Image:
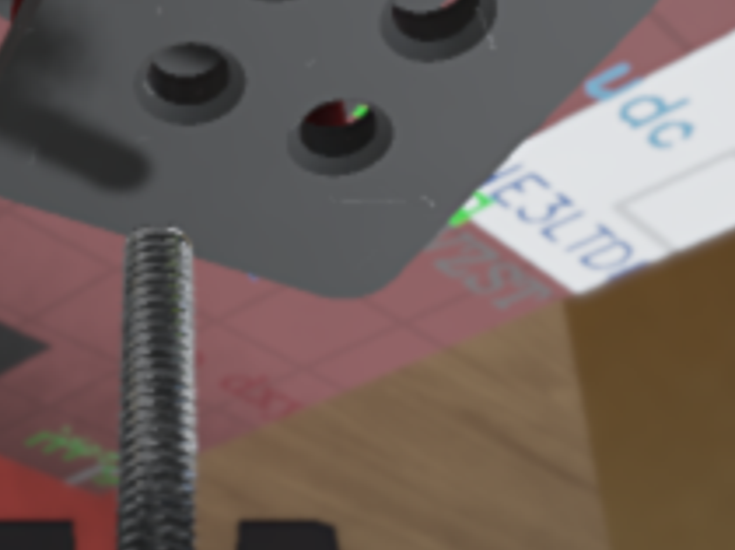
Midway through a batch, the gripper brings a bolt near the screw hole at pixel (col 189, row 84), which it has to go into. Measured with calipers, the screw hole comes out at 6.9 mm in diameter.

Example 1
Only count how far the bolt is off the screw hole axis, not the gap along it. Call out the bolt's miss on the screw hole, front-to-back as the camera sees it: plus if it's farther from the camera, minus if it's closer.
+12.5 mm
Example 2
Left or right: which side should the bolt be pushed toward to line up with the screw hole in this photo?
right
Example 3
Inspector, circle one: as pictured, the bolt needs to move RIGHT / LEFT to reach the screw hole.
Right
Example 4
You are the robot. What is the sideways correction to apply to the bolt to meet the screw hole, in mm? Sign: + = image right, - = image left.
+3.4 mm
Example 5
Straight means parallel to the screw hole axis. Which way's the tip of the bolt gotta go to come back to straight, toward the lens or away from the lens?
Away
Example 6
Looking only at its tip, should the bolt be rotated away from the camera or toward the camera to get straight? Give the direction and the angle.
Away from the camera, 2.1°
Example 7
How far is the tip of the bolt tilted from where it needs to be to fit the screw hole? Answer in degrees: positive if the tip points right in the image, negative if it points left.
+2.0°
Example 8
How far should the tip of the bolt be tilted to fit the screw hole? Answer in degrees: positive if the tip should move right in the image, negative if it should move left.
-2.0°
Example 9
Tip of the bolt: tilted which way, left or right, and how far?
2.0° to the right
